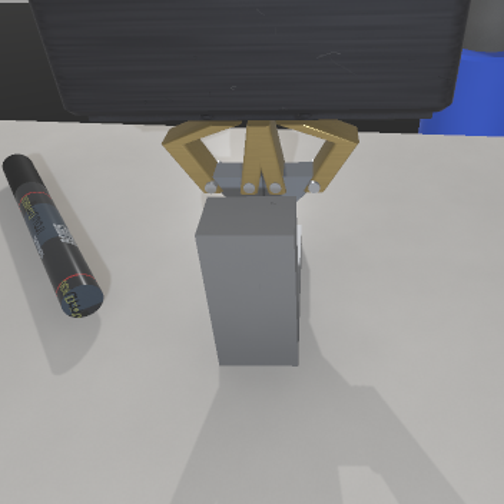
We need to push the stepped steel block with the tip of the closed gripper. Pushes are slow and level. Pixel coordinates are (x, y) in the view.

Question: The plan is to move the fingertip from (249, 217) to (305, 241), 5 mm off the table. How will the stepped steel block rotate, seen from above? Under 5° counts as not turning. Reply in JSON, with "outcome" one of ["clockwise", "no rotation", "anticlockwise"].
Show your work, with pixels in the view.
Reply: In the view, it goes mostly right.
The center of mass is at (259, 280). Projected to the push's height, it's at (262, 311).
The push's line passes above the center of mass.
Pushing right, above the center of mass, turns it clockwise.
Answer: {"outcome": "clockwise"}
